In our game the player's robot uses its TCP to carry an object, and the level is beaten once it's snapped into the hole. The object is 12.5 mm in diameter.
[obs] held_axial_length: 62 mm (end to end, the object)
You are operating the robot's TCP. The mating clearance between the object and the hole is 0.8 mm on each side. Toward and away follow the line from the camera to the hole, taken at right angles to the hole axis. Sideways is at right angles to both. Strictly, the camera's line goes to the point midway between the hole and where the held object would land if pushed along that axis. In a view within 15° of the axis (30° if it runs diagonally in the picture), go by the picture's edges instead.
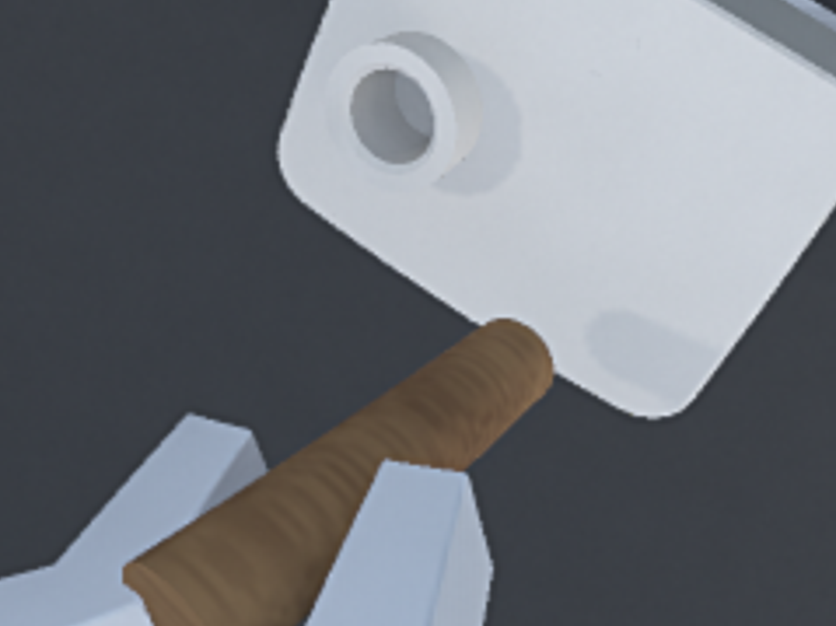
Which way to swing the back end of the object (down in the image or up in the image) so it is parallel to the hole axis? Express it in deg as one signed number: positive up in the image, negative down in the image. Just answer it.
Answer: -11
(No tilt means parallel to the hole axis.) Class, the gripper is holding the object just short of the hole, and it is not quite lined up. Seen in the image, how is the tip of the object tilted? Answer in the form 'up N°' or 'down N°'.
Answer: down 11°
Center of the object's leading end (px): [512, 359]
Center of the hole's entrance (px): [387, 119]
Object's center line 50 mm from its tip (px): [266, 557]
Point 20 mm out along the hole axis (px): [307, 163]
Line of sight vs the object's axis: 38°
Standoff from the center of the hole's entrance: 8.2 mm
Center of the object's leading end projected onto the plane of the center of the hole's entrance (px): [531, 330]
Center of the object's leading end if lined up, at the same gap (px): [357, 136]
